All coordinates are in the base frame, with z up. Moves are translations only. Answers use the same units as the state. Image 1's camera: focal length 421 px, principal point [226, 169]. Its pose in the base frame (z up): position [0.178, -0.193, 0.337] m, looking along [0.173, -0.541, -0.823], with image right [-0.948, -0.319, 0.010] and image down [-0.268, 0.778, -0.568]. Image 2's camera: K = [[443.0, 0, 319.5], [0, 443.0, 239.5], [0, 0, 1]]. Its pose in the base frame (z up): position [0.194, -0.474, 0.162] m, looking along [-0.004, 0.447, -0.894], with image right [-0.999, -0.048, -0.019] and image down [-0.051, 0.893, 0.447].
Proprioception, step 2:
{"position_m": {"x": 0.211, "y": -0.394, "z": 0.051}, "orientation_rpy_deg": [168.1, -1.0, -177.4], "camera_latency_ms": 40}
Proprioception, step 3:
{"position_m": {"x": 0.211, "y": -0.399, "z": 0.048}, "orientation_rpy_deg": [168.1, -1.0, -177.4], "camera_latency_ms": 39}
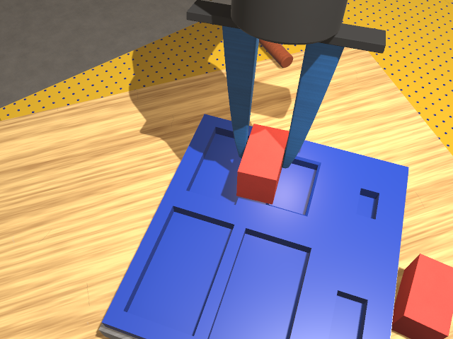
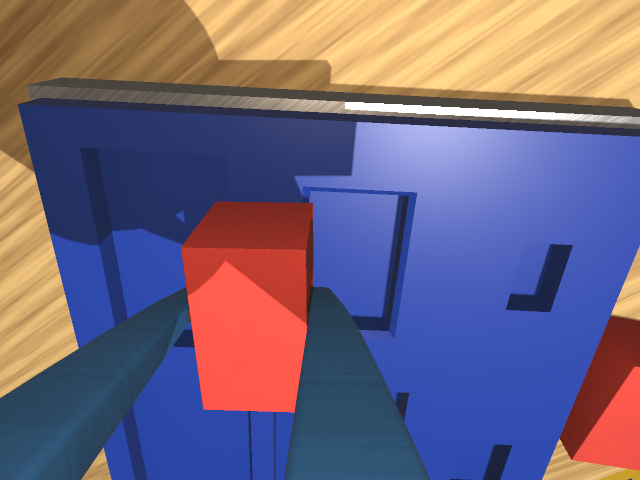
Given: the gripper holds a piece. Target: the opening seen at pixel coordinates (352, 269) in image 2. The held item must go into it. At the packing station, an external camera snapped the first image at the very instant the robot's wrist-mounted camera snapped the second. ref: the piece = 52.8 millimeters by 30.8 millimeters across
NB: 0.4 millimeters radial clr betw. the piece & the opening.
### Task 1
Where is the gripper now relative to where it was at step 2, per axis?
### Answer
{"x": 0.000, "y": -0.005, "z": -0.003}
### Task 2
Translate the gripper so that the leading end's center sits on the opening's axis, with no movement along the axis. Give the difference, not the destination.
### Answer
{"x": -0.029, "y": -0.003, "z": 0.000}
